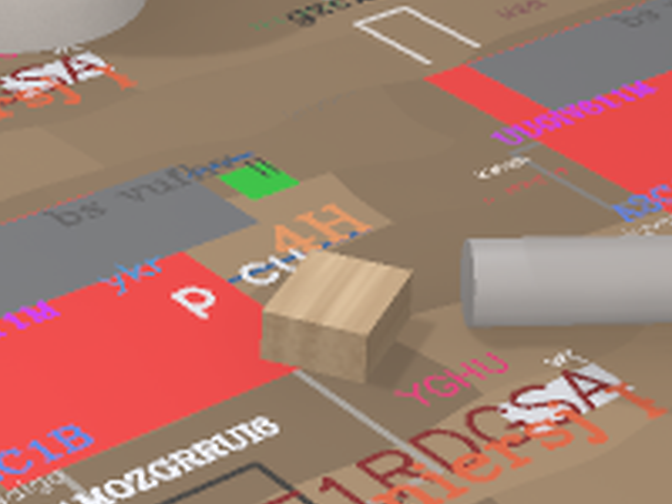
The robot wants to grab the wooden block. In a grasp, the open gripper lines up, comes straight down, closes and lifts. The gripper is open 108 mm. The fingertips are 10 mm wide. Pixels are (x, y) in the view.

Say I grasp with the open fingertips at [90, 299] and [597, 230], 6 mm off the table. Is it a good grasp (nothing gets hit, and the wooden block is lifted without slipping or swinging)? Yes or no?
No
